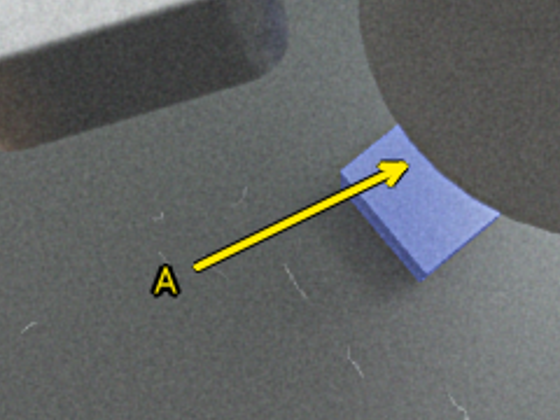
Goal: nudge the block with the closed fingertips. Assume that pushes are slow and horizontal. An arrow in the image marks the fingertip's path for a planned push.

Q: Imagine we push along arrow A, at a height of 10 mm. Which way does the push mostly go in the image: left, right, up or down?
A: right

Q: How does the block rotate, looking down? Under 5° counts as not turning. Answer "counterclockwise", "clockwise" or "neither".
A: clockwise
